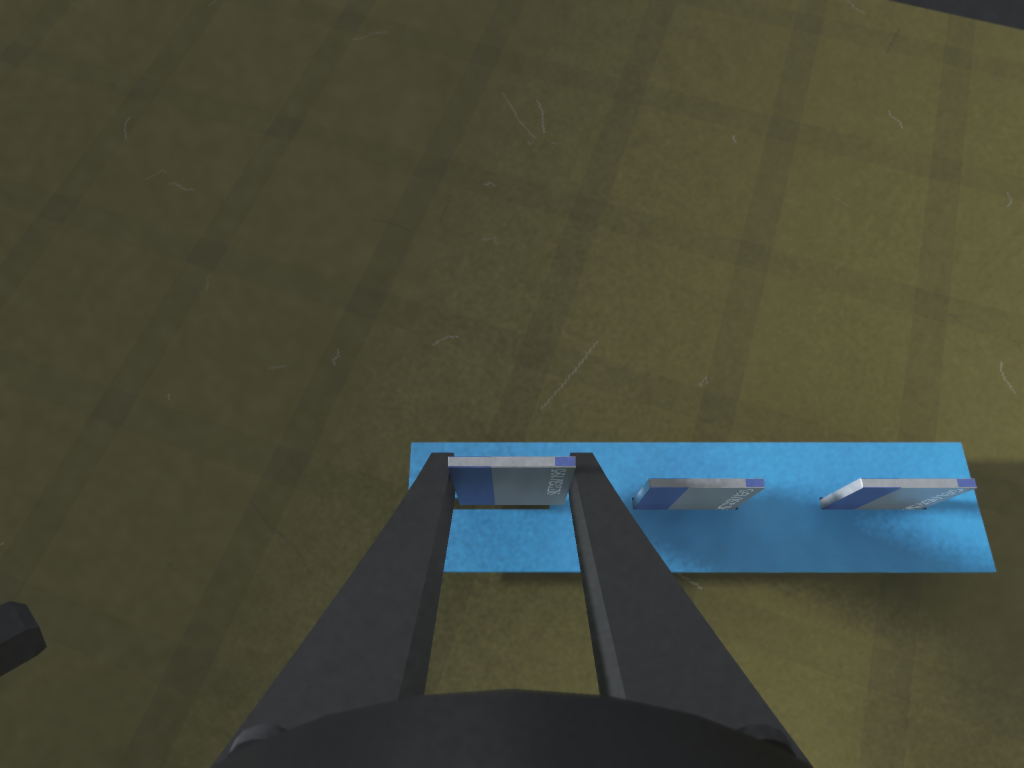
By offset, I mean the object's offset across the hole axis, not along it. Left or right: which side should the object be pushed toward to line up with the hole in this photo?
left
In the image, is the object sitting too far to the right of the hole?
Yes
